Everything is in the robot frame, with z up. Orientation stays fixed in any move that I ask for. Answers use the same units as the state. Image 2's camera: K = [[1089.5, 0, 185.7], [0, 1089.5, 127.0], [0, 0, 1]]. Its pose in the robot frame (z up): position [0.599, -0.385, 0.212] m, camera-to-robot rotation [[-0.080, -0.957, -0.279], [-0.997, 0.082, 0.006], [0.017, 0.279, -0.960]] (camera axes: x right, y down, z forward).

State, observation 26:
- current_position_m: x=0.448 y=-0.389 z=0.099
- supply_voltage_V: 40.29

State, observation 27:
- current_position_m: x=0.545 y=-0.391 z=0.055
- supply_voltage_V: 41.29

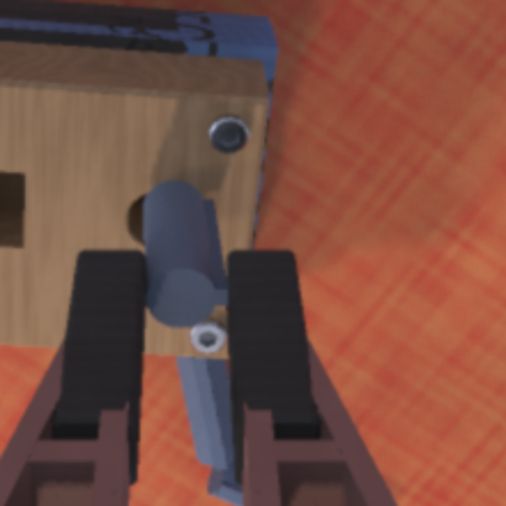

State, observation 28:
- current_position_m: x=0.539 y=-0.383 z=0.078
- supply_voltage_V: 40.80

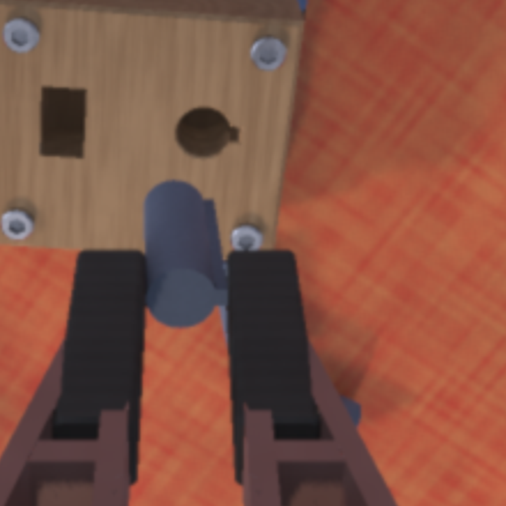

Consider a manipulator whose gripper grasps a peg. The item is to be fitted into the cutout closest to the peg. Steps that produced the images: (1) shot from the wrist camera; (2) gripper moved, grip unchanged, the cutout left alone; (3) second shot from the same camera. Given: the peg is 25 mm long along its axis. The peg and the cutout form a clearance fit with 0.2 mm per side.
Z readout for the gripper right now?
0.078 m

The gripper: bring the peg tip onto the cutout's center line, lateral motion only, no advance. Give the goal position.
x=0.539 y=-0.388 z=0.078
